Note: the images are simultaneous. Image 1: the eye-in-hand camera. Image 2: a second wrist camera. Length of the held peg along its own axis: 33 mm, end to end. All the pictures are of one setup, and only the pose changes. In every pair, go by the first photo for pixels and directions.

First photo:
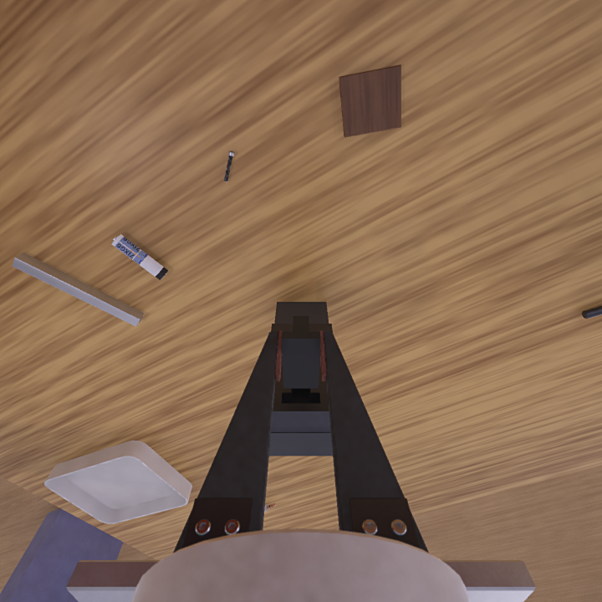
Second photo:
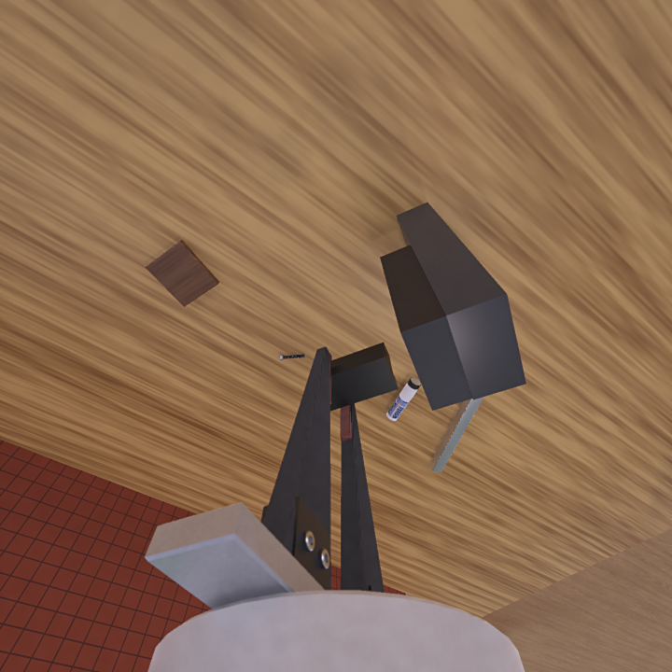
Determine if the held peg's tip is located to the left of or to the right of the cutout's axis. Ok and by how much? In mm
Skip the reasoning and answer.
0.0 mm

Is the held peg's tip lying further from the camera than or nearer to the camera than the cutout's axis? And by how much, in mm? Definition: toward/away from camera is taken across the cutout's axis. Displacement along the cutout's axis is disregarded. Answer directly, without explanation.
0.0 mm
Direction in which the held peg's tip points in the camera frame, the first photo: [0.00, 0.84, 0.54]

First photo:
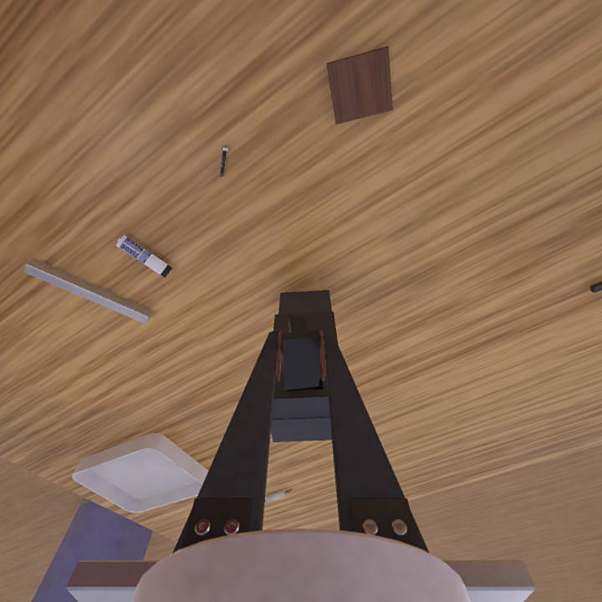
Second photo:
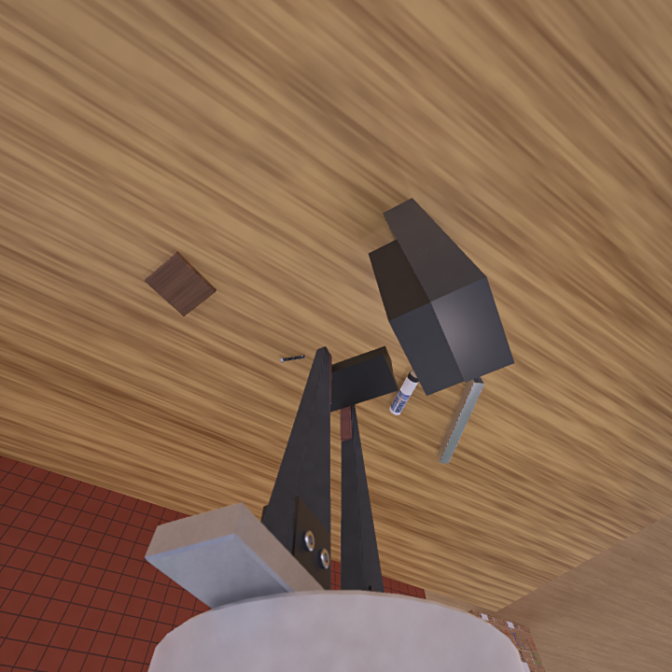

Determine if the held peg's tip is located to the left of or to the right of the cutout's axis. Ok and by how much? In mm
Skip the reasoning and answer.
2.8 mm left

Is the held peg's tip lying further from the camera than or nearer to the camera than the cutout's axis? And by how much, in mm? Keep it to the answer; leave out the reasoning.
7.1 mm nearer
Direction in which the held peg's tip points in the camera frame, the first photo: [0.00, 0.84, 0.54]

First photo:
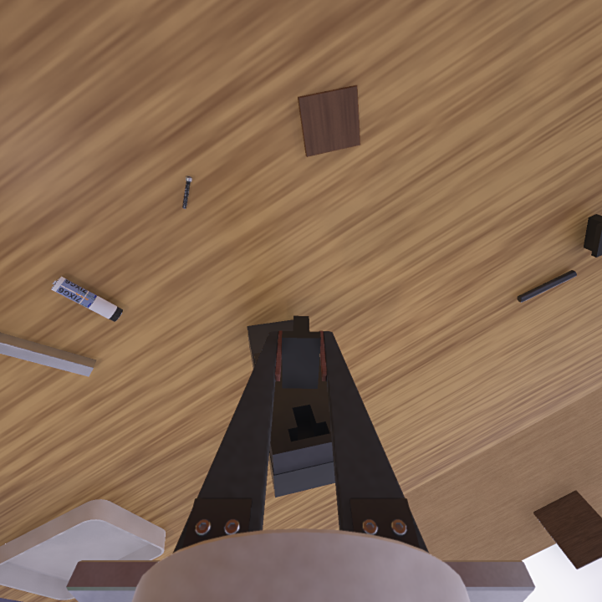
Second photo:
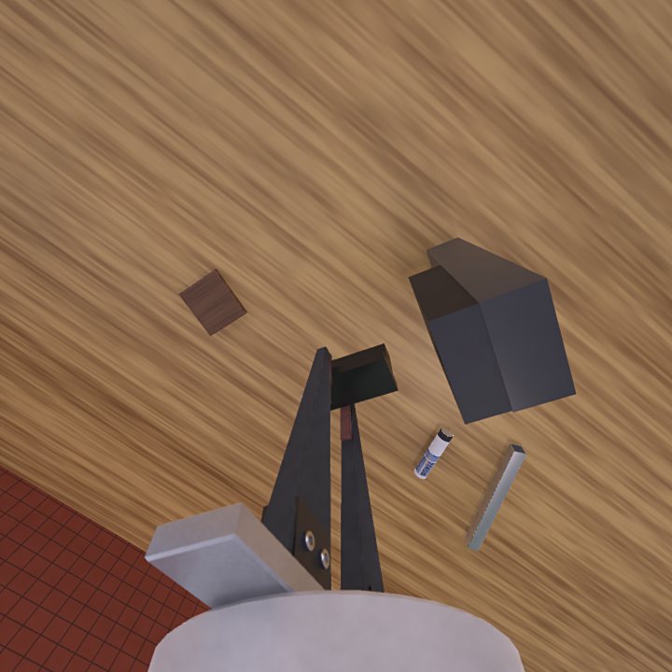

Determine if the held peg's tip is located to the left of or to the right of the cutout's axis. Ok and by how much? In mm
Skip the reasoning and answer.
3.2 mm left

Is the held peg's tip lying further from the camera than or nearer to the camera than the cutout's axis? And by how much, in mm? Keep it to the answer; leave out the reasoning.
13.3 mm further
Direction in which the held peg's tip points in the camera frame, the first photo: [-0.02, 0.85, 0.53]

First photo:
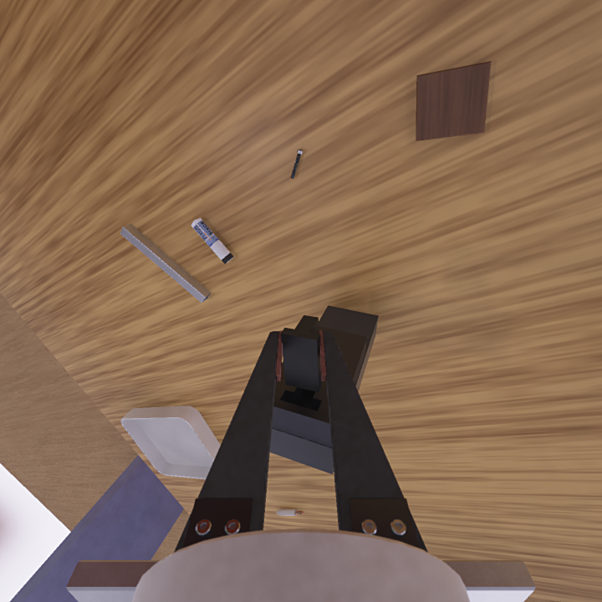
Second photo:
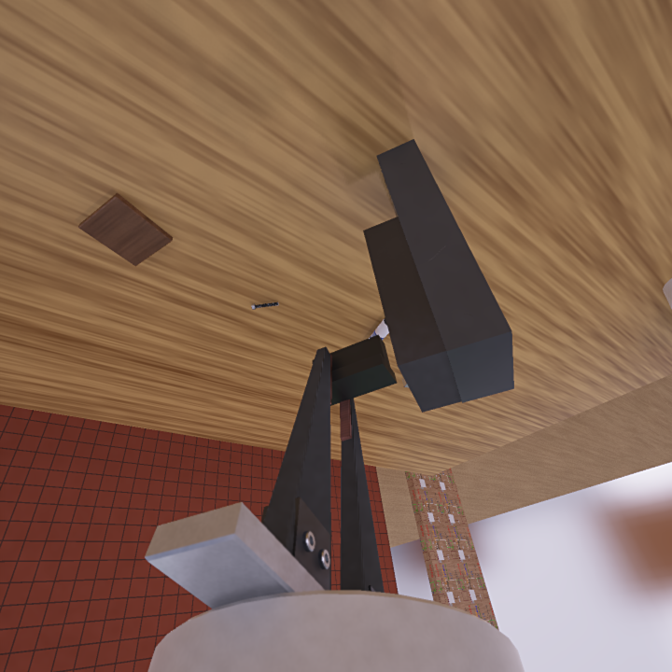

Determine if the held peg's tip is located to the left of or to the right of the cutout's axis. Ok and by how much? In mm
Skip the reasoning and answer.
1.2 mm right

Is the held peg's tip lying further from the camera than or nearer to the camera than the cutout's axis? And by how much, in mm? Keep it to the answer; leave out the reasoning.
4.5 mm further
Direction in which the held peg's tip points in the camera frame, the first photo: [0.05, 0.86, 0.50]

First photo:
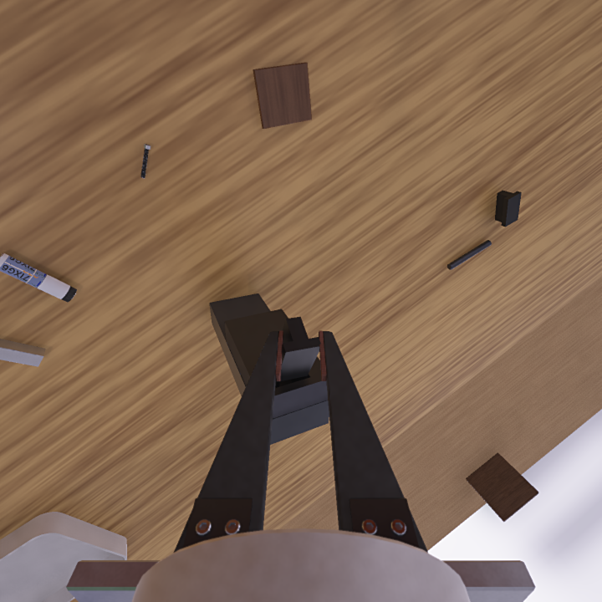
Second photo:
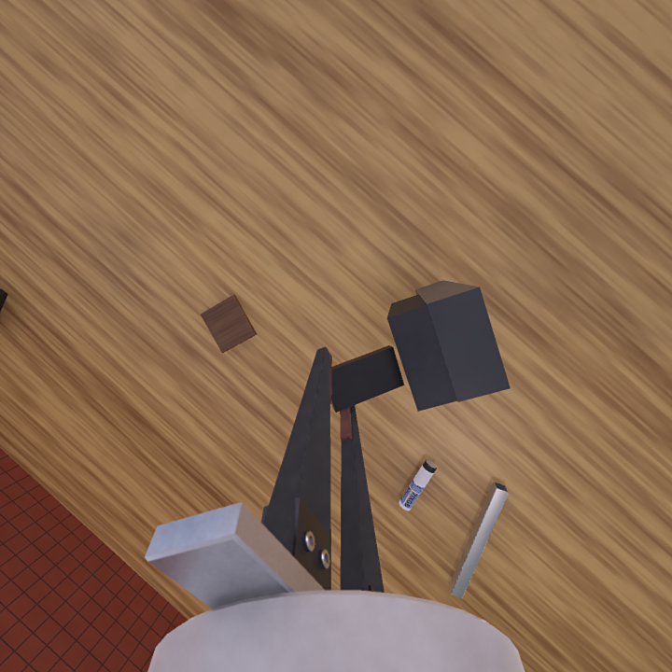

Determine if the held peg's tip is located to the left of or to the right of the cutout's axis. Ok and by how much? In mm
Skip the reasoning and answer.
0.4 mm right

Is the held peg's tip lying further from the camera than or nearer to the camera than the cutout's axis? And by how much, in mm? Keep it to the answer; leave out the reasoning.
1.0 mm nearer
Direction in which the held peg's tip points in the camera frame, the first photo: [-0.20, 0.61, 0.77]
